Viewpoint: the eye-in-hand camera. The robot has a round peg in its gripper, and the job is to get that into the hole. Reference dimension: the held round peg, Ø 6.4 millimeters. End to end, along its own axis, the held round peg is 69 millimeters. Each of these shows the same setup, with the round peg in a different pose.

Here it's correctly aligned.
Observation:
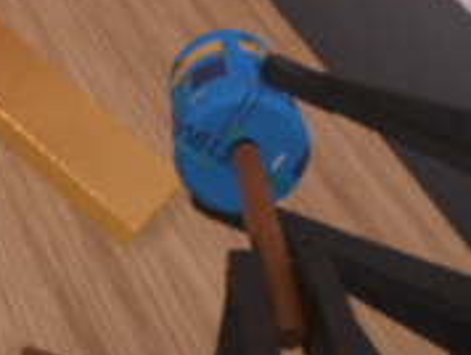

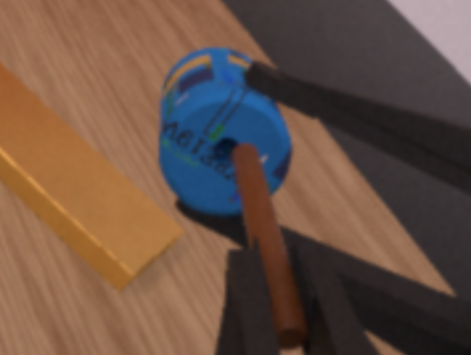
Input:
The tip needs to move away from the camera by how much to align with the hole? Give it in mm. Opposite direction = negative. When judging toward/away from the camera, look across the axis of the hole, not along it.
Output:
0.8

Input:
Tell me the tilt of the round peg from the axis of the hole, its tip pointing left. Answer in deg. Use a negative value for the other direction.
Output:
0

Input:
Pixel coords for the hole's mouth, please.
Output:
x=227, y=151

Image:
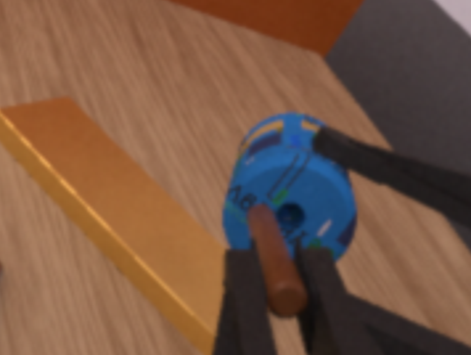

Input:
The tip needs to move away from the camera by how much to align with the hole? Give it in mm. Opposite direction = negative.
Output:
-0.5

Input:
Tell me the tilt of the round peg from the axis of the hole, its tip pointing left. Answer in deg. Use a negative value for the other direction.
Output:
5

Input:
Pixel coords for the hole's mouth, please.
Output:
x=290, y=216

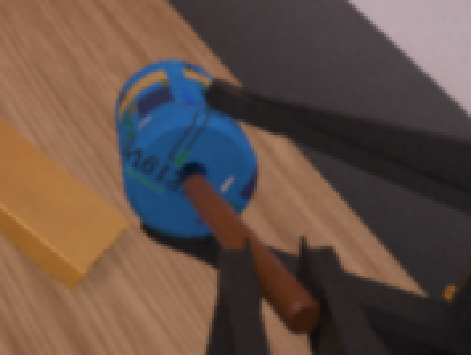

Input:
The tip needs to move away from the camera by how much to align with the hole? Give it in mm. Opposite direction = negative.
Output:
-1.5

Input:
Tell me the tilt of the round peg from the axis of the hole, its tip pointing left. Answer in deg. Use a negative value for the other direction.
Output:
8

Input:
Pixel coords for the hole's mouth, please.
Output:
x=193, y=175

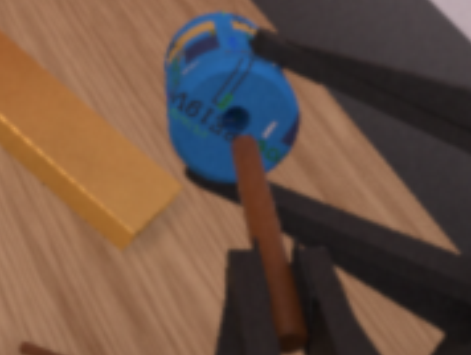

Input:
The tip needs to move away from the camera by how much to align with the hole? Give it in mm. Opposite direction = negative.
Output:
-2.6

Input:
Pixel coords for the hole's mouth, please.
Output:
x=236, y=119

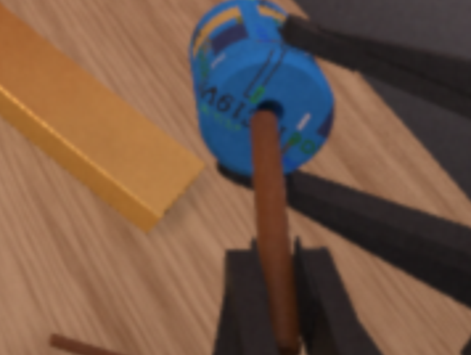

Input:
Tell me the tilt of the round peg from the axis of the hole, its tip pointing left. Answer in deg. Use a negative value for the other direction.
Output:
-7

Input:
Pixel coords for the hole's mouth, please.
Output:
x=269, y=113

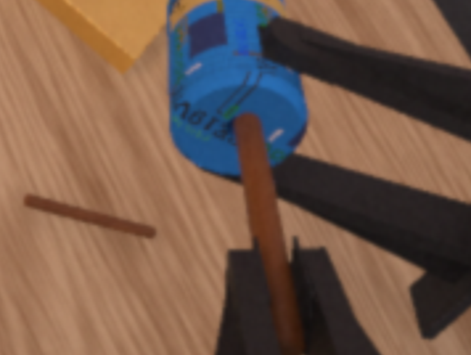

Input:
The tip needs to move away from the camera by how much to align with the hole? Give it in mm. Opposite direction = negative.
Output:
1.7

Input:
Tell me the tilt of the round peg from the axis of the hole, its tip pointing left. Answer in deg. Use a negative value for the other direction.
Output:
2

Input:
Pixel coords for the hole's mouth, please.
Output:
x=241, y=127

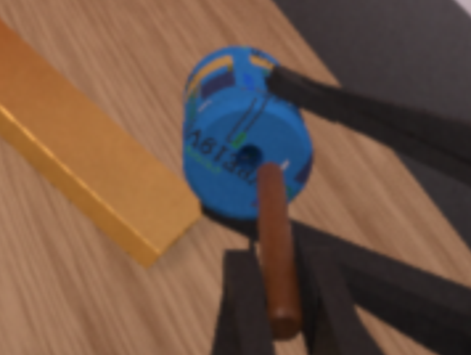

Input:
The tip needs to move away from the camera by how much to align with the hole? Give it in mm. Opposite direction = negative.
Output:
-1.2

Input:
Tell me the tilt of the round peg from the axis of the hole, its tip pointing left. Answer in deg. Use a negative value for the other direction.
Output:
-3

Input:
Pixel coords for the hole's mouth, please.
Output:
x=249, y=157
